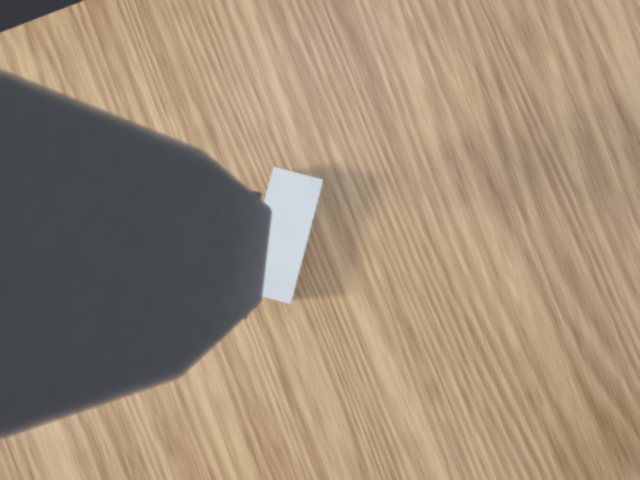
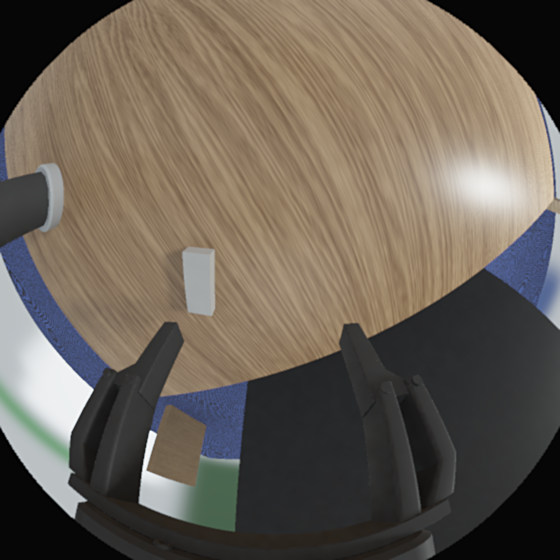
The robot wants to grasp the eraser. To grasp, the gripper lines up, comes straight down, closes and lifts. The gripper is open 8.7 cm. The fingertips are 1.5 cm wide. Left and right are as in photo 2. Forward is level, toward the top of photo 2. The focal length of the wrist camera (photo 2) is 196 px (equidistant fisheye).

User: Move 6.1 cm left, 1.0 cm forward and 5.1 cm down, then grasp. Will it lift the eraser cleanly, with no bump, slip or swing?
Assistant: No.
